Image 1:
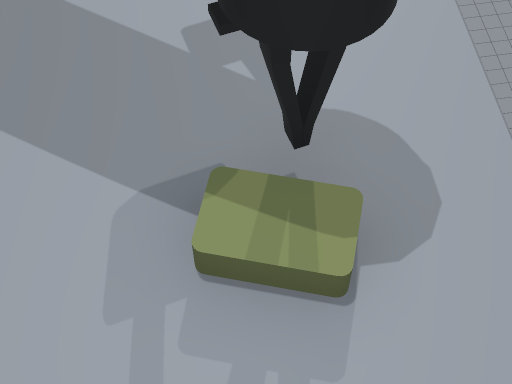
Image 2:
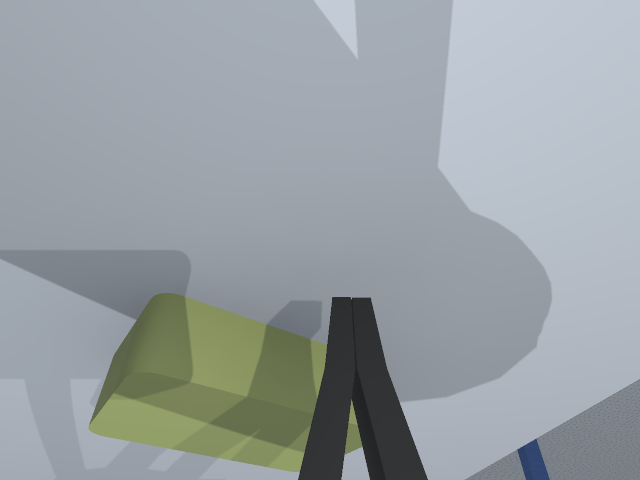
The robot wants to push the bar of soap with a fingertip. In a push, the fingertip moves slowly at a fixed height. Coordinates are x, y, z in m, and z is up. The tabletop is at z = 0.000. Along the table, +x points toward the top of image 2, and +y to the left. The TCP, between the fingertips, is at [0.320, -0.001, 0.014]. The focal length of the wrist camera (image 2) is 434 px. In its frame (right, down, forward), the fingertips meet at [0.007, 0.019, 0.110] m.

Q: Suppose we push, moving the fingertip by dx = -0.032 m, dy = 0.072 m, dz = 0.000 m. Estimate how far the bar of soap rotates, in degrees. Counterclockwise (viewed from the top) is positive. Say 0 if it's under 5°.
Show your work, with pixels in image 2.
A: The push goes from [349, 314] to [110, 373].
In image 2, it goes mostly left.
The center of mass is at [242, 396].
The push's line passes above the center of mass.
Pushing left, above the center of mass, turns it counterclockwise.
Answer: 36

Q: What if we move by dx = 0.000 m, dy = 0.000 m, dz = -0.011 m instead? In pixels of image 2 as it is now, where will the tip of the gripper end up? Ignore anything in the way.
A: [347, 281]

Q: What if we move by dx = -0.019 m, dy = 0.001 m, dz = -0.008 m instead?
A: [343, 327]
